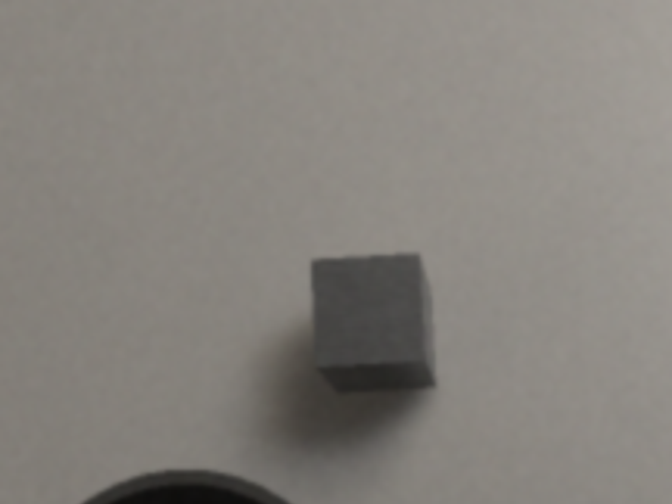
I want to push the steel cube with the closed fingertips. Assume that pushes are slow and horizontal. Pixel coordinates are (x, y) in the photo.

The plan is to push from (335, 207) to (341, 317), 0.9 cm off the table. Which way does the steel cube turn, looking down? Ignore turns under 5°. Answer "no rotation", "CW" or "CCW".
CCW
